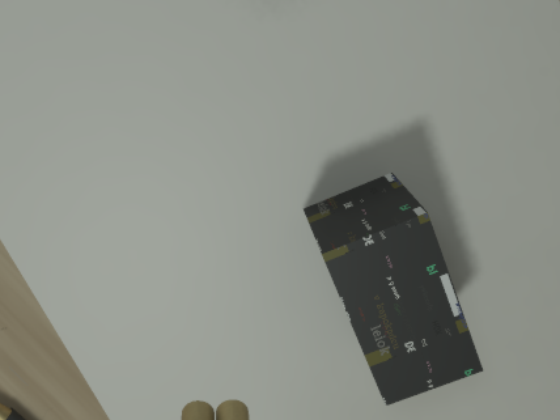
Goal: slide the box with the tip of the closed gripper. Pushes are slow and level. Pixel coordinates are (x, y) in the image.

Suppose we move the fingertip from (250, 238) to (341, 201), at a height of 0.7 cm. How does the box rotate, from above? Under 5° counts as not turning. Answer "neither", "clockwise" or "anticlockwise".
clockwise
